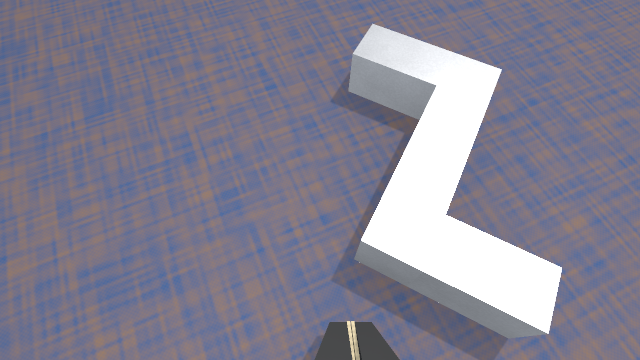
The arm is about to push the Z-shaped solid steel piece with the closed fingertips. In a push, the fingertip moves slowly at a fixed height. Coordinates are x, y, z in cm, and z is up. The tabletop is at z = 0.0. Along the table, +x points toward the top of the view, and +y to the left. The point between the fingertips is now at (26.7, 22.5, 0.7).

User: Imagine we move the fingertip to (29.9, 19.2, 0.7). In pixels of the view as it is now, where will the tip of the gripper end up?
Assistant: (442, 228)

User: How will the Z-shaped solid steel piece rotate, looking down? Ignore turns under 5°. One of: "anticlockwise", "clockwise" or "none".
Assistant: anticlockwise
